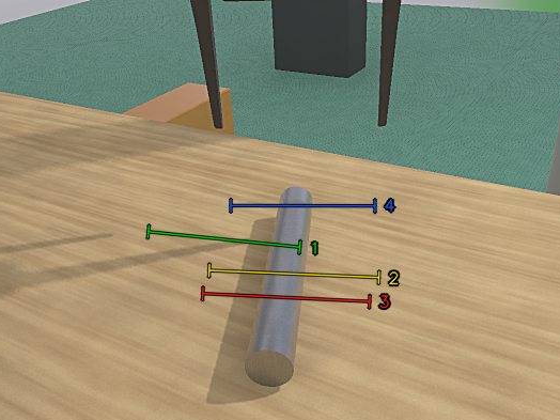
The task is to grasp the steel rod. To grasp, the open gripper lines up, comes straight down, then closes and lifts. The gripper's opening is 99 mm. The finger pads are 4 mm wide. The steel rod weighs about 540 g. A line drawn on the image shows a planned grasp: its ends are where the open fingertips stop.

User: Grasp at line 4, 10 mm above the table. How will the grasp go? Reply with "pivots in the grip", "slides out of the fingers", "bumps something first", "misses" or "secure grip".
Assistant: pivots in the grip
